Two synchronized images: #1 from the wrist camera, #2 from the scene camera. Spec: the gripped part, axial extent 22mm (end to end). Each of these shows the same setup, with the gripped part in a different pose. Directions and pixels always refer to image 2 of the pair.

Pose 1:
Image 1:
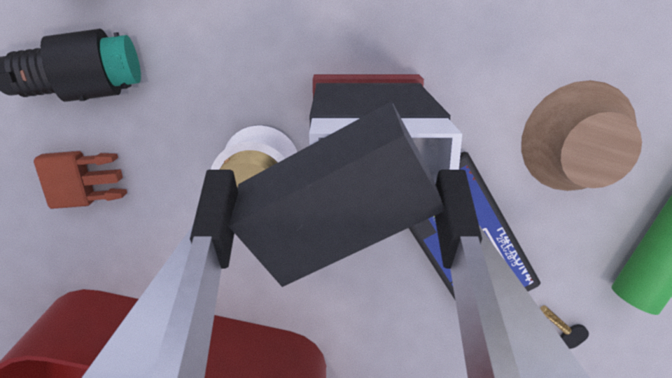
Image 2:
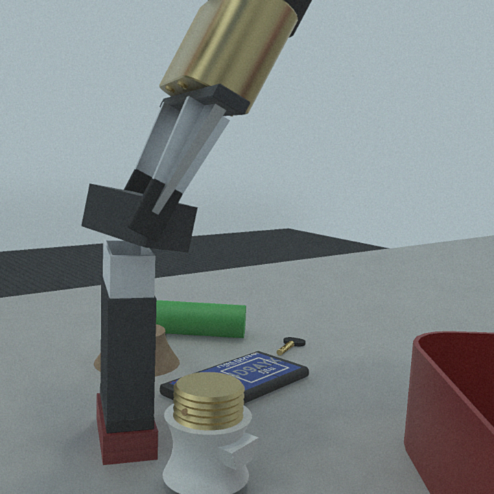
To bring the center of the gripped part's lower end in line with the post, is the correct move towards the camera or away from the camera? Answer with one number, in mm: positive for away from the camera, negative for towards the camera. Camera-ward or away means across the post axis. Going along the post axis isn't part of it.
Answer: 15.9
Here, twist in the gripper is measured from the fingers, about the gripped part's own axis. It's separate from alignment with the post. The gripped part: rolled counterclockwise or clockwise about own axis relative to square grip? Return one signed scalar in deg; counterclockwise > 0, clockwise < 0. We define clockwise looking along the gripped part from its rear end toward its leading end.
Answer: 30
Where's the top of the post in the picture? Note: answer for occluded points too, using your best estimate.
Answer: [127, 247]
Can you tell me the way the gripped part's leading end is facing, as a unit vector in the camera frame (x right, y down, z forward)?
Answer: [-0.21, 0.98, 0.07]

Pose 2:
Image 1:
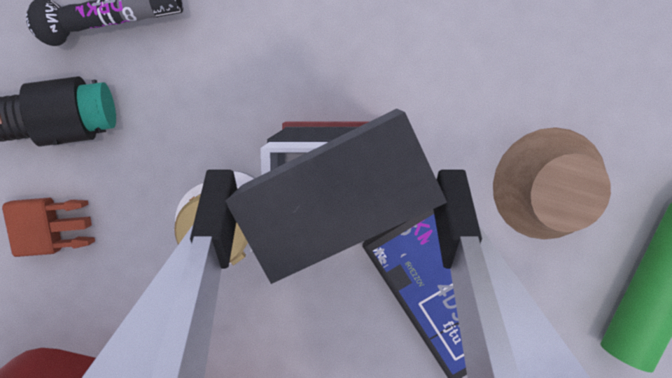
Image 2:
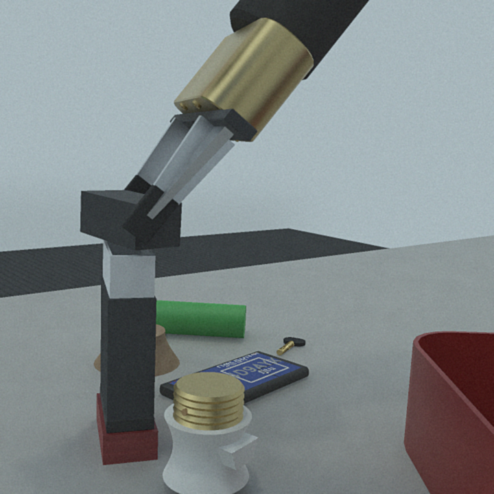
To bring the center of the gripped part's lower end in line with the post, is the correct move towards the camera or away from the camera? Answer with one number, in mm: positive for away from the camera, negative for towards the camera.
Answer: -0.1
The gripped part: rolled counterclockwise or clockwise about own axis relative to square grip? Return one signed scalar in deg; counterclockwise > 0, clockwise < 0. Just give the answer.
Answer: 26
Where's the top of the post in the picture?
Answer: [127, 247]
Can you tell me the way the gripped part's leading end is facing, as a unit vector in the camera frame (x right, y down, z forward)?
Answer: [-0.07, 0.98, 0.18]

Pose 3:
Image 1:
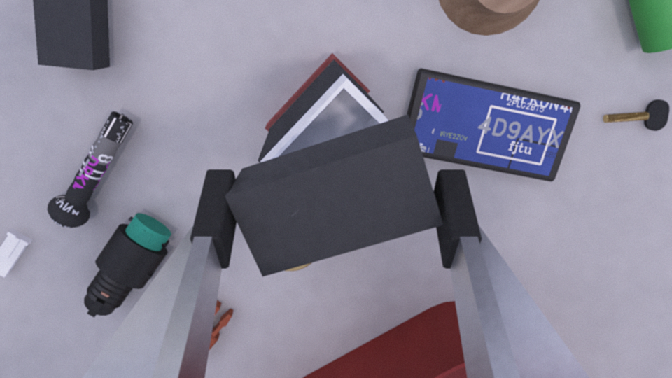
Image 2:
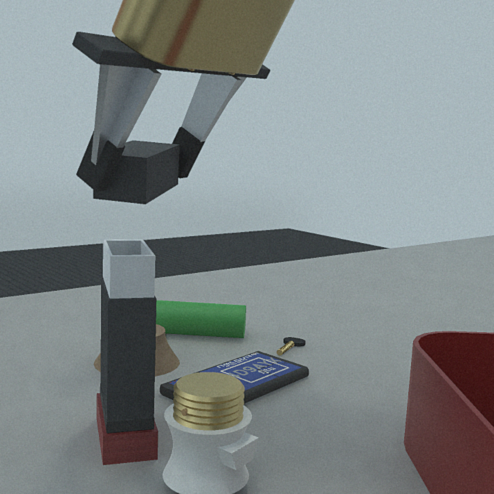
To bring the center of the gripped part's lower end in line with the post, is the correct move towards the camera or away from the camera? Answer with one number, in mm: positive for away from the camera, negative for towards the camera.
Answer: -0.9
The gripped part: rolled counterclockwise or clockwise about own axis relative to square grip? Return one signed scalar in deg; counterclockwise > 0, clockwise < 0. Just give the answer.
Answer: 19
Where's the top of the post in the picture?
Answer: [127, 247]
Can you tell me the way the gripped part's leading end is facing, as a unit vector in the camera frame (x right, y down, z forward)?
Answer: [-0.07, 0.96, 0.28]
